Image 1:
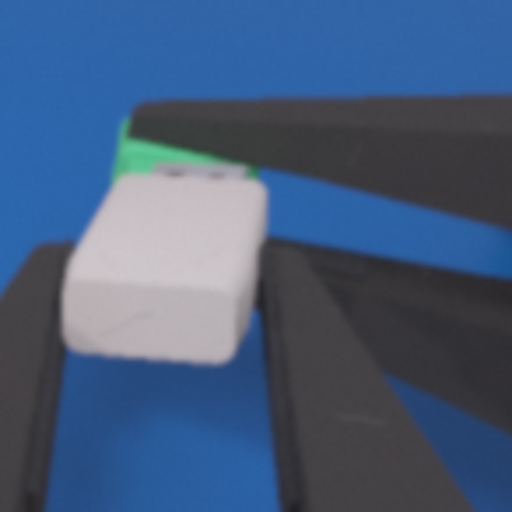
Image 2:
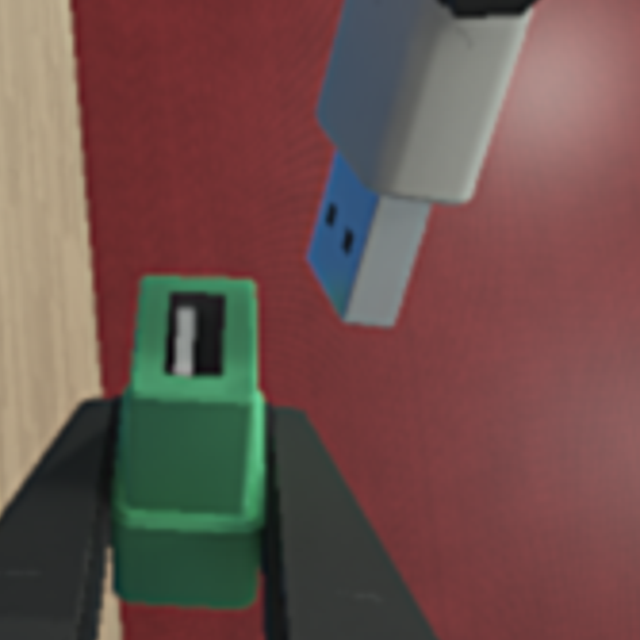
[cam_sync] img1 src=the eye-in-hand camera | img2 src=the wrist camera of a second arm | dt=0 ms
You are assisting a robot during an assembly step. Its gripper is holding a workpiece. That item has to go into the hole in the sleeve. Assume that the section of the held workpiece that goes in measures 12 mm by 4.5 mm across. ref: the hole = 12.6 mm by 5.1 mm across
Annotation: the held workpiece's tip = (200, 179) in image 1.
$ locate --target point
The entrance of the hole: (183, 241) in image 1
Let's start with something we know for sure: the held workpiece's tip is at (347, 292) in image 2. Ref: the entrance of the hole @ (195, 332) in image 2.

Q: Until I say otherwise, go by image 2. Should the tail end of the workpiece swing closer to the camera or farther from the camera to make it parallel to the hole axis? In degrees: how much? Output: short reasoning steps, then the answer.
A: If it were straight, the workpiece would be seen about 56° from end-on
It's seen about 67° from end-on
Its tail end leans 67 - 56 = 11° farther from the camera, so its tip points closer to the camera
=> 11 deg closer
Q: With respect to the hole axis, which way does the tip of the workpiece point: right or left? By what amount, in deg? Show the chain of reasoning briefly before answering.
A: Tip at (347, 292)
20 mm back along its center line: (414, 62)
If it were straight, that would be at (376, 72)
The difference has a component of 40.9 px right
At about 13.41 px/mm, that's 40.9 / 13.41 = 3.0 mm
Its tail end leans asin(3.0 / 20) = 9° that way, so its tip points left
=> 9 deg left
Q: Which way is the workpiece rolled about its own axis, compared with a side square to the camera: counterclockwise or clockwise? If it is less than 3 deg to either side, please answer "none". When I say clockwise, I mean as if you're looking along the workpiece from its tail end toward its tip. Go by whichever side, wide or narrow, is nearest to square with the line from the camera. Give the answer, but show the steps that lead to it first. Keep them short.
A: Across its tip, its midline runs from (322, 290) to (372, 295)
Square to the camera, that would run from (321, 285) to (373, 300)
So it's rolled about 22° counterclockwise
=> counterclockwise
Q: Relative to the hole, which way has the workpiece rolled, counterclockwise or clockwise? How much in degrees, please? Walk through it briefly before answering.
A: Across its tip, its midline runs from (322, 290) to (372, 295)
Matched to the hole, that would run from (321, 287) to (373, 297)
So it's rolled about 10° counterclockwise
=> 10 deg counterclockwise
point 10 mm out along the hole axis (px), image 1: (183, 281)
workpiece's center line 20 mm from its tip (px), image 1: (181, 230)
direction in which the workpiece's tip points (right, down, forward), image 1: [0.21, -0.30, 0.93]
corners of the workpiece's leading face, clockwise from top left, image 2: (305, 259), (353, 264), (393, 329), (340, 323)
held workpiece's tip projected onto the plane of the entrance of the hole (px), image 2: (341, 338)
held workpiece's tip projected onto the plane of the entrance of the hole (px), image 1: (200, 162)
